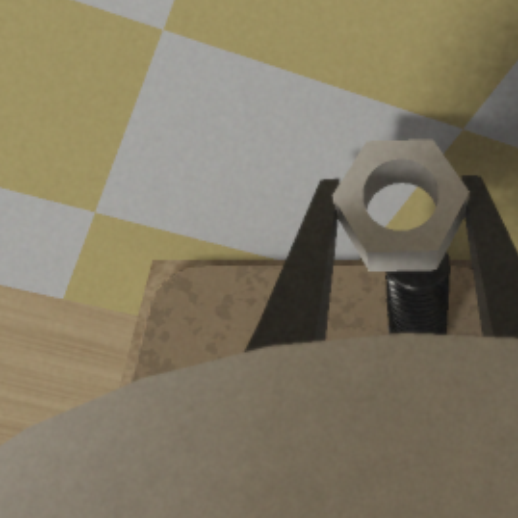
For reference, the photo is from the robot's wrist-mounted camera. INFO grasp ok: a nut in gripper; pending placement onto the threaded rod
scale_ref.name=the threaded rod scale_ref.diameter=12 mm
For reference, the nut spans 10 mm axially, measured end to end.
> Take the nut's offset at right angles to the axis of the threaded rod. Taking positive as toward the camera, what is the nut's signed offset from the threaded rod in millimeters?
-2 mm

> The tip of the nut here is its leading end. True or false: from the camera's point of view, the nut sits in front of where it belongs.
False

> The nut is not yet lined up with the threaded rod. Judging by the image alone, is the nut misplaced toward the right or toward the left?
Toward the left

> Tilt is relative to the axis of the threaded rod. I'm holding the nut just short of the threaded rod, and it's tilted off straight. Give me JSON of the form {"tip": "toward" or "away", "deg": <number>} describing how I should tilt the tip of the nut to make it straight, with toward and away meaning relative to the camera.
{"tip": "toward", "deg": 15}

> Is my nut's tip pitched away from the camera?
Yes.

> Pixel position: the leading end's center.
(401, 216)

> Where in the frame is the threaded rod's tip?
(417, 260)

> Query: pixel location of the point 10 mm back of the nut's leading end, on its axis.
(400, 194)

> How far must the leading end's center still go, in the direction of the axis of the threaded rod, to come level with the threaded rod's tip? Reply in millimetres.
10 mm

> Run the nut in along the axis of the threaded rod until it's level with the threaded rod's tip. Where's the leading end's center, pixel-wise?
(402, 250)
